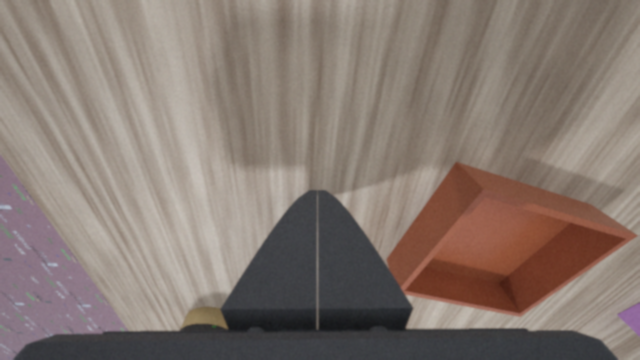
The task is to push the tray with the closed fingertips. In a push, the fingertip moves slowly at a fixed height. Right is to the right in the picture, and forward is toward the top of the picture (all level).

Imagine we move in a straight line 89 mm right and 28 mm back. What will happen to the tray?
It slides along with almost no turn.

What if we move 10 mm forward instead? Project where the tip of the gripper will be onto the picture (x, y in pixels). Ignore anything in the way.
[317, 183]

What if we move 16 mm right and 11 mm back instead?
[341, 210]

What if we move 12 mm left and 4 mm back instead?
[298, 201]

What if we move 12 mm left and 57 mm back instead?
[302, 257]
